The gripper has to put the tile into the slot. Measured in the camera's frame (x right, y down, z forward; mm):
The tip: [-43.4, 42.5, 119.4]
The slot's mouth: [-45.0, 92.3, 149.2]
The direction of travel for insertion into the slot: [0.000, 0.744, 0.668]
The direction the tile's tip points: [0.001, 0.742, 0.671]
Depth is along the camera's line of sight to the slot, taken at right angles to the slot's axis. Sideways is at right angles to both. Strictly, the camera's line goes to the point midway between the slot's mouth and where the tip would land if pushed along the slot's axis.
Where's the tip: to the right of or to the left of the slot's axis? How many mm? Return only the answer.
8.3 mm right
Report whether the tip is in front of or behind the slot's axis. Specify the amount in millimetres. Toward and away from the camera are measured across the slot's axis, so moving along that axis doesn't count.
7.7 mm behind
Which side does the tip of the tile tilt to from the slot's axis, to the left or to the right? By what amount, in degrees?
0 deg
